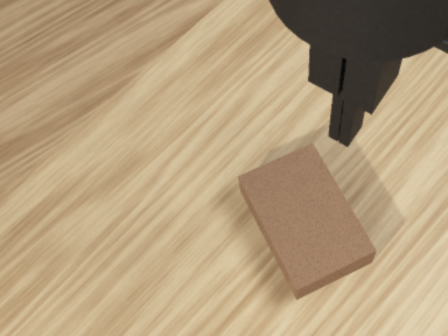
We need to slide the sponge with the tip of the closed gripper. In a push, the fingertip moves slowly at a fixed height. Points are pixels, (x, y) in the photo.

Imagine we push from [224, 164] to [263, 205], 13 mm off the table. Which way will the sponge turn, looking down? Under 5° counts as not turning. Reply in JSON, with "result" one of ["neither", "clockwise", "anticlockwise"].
{"result": "anticlockwise"}
